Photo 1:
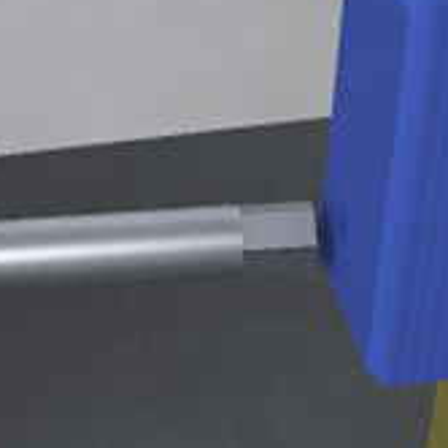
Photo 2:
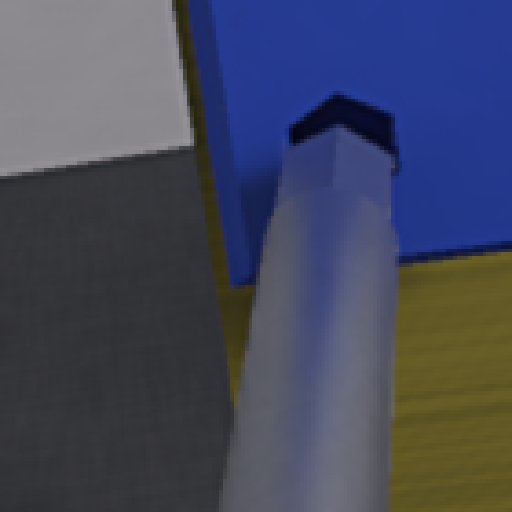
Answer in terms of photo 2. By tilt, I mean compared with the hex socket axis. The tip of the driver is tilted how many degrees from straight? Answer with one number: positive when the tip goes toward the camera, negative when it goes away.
+4°

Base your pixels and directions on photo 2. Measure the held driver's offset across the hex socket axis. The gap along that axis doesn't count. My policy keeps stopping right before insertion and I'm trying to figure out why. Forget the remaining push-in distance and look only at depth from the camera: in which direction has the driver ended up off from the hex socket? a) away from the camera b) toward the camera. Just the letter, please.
a

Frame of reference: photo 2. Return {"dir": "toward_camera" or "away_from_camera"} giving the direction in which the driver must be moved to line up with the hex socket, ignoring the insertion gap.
{"dir": "toward_camera"}

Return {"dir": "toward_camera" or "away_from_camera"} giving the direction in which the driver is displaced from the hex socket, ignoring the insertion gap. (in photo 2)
{"dir": "away_from_camera"}

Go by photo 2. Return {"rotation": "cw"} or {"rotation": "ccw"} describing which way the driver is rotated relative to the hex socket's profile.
{"rotation": "cw"}

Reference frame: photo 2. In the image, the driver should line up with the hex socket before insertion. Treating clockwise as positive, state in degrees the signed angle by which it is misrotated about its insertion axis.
+8°

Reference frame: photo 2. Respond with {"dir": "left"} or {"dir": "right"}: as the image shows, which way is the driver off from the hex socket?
{"dir": "left"}

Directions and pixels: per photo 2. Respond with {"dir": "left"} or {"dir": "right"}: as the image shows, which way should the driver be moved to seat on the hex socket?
{"dir": "right"}

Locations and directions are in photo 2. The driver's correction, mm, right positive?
0.8 mm

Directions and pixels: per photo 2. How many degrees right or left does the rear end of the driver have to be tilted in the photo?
8° right.

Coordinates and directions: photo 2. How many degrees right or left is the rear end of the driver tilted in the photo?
8° left.
